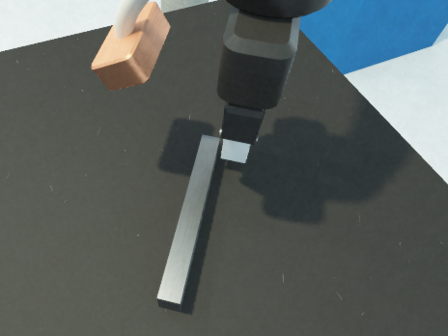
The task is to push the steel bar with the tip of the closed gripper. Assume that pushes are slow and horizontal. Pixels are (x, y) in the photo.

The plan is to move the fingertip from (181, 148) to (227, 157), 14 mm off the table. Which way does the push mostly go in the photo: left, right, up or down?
right

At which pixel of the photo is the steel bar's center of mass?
(192, 214)

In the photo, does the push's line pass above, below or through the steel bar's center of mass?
Above it

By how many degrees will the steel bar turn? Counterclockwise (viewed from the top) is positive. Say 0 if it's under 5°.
-23
